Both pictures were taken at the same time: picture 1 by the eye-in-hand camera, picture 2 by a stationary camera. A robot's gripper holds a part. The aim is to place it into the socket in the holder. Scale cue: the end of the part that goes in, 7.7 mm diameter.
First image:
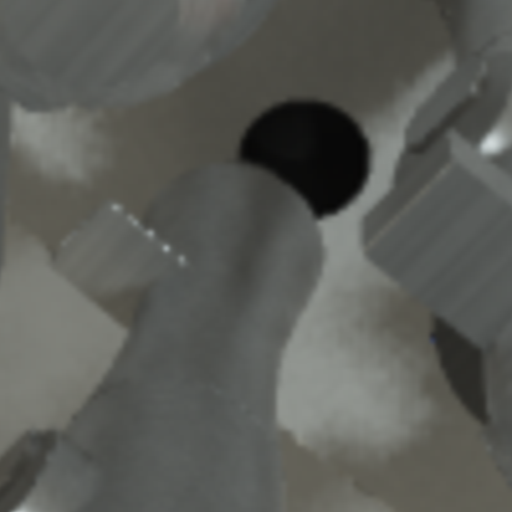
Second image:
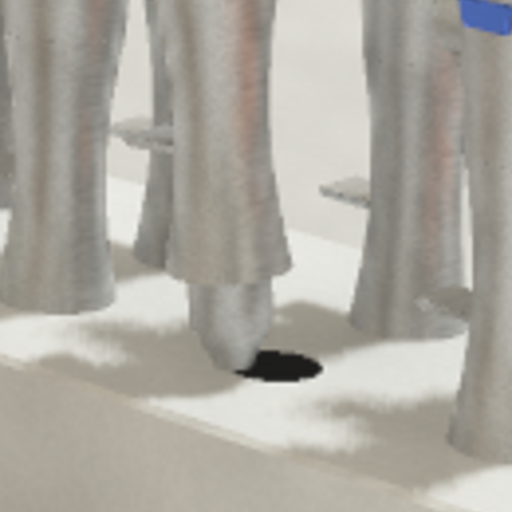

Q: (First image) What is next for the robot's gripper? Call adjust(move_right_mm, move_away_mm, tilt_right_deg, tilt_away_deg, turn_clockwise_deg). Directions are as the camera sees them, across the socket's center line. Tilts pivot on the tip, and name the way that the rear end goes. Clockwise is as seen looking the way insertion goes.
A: adjust(3.7, -1.9, 5, 2, 0)
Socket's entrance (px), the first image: [304, 160]
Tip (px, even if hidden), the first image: [246, 189]
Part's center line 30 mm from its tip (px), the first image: [184, 422]
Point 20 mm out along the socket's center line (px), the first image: [306, 313]
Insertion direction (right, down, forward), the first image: [0.08, -0.32, 0.94]
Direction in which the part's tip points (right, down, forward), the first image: [0.17, -0.28, 0.94]
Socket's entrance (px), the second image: [275, 366]
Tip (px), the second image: [233, 365]
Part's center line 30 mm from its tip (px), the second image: [217, 44]
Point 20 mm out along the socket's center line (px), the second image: [284, 156]
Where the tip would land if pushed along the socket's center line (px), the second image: [233, 371]
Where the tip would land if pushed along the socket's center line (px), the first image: [247, 185]
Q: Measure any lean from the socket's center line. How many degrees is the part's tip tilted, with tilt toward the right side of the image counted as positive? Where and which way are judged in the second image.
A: 5.1°
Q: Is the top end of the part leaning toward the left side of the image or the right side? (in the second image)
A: Left side
